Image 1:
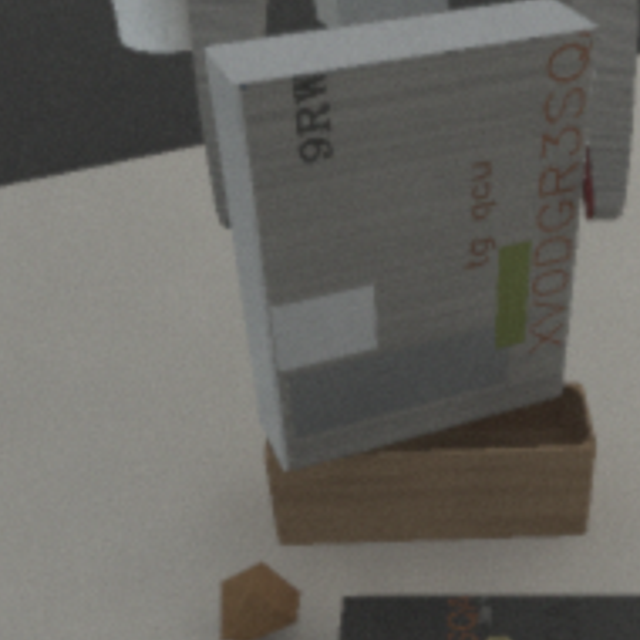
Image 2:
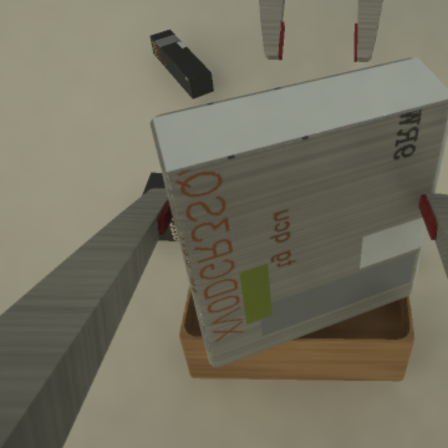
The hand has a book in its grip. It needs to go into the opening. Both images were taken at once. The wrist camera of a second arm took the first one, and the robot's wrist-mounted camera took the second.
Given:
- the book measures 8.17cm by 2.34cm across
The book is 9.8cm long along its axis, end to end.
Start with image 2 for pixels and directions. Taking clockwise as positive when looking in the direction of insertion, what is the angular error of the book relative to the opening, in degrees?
-22.2°
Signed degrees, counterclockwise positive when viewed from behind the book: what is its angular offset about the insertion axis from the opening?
+22.2
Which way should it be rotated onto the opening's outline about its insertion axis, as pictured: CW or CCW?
CW
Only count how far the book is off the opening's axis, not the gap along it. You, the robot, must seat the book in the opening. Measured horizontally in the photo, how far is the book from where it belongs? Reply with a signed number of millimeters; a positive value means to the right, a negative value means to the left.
+3.7 mm
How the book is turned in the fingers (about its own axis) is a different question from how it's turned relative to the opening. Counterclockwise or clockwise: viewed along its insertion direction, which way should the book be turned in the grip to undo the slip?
It should be turned clockwise in the grip.
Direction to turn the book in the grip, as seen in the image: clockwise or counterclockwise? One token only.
clockwise
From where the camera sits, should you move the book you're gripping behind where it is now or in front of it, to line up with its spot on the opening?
Behind
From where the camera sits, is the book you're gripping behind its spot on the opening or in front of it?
In front
